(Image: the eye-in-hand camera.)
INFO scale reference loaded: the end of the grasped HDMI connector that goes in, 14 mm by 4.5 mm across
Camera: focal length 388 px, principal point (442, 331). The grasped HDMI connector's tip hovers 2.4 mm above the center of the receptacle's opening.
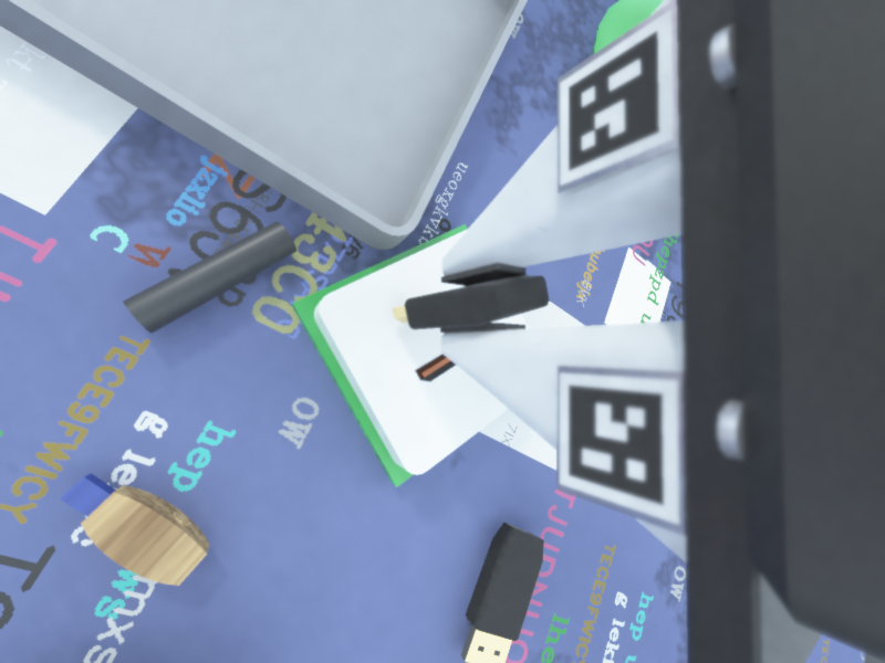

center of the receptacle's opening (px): (440, 365)
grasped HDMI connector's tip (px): (415, 311)
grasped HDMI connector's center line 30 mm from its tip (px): (492, 300)
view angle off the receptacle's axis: 25°
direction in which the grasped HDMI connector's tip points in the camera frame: [-0.59, 0.03, 0.81]
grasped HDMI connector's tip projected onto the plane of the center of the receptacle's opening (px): (412, 312)
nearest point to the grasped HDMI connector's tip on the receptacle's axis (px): (444, 364)
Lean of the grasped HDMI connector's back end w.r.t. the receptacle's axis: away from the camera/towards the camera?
away
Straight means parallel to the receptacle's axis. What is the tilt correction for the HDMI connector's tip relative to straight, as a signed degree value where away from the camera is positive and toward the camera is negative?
+10°
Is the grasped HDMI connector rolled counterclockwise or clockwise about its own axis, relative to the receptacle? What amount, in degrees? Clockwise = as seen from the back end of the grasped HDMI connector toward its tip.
clockwise, 14°
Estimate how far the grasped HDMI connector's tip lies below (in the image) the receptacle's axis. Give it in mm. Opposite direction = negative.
-15.8
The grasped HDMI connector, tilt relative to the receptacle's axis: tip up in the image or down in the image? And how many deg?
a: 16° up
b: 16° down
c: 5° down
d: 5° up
d
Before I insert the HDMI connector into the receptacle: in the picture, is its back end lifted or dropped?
Dropped
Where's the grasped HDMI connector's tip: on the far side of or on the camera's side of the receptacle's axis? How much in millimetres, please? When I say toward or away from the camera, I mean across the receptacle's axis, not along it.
camera's side, 5.0 mm
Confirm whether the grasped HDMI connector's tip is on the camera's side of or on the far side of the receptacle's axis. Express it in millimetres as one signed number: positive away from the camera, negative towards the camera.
-5.0
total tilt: 11°
